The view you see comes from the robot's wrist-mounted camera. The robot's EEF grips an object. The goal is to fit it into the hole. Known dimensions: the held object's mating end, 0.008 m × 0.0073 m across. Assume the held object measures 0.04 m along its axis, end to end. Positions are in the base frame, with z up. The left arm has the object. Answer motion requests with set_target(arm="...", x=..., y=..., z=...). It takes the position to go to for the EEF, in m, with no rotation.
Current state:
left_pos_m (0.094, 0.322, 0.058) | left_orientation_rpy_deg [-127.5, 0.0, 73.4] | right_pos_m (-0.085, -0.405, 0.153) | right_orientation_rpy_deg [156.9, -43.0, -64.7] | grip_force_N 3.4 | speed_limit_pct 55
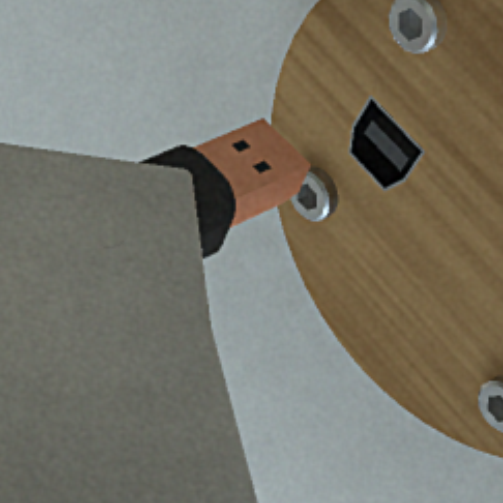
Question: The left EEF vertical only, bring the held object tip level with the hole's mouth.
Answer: set_target(arm="left", x=0.094, y=0.322, z=0.044)
